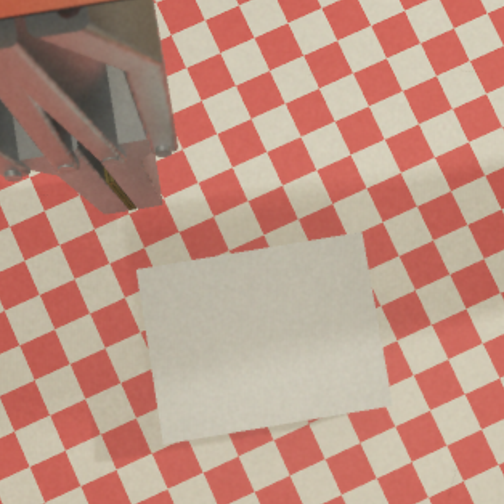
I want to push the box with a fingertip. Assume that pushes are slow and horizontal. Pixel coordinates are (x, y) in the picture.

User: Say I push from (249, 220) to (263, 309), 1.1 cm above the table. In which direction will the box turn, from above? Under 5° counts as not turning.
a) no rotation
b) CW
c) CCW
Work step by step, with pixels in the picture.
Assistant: In the picture, it goes mostly down.
The center of mass is at (265, 341).
The push's line passes through the center of mass.
Pushing down, through the center of mass, slides it with almost no turn.
Answer: a
